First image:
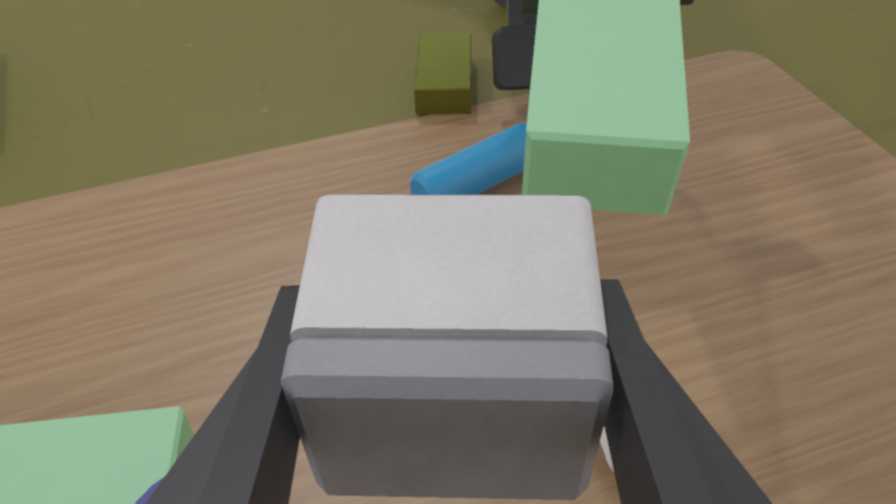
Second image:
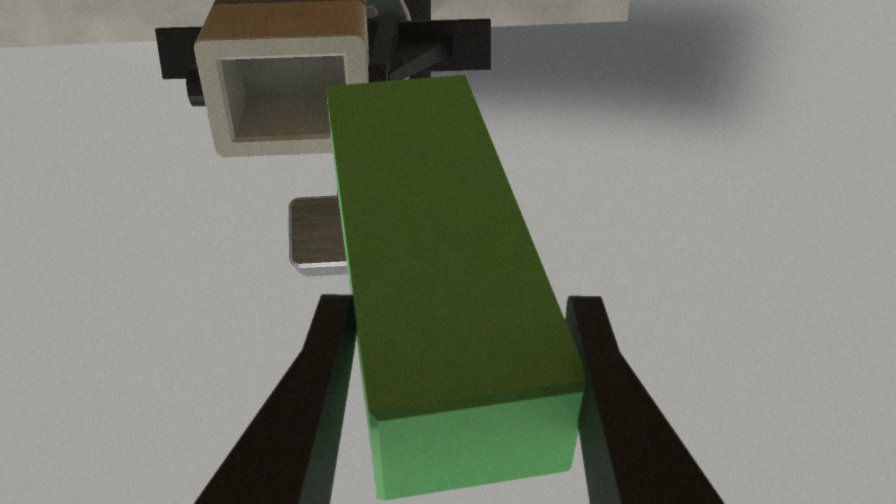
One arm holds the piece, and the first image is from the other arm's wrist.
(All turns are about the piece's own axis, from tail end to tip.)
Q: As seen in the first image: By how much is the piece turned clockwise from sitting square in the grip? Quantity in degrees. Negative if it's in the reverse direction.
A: -1.0
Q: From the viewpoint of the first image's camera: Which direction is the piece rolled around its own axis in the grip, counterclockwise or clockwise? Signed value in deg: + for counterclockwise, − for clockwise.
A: +1.0
